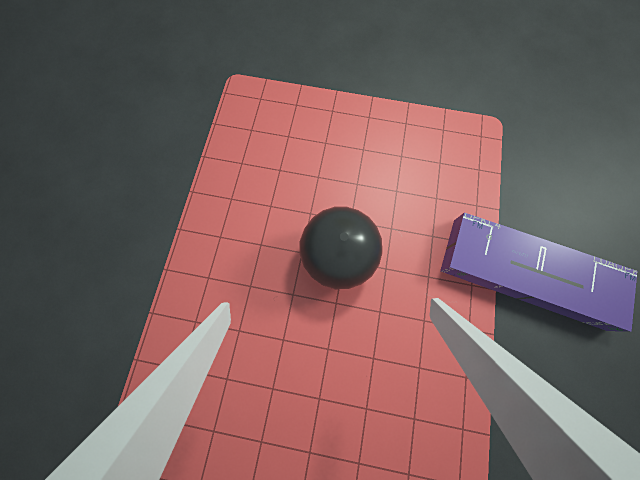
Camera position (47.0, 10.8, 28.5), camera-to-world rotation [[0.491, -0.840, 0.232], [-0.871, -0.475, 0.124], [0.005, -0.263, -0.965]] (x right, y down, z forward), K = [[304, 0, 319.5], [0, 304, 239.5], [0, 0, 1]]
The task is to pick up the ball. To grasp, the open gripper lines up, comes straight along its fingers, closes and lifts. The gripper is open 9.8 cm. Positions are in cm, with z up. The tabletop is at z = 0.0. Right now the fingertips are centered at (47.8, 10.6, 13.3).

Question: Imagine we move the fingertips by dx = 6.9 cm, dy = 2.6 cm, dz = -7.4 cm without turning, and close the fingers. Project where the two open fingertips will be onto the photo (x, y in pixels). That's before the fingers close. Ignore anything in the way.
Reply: (277, 219) and (401, 217)

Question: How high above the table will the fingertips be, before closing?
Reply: 5.8 cm

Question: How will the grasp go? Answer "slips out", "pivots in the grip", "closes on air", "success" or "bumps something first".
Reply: slips out
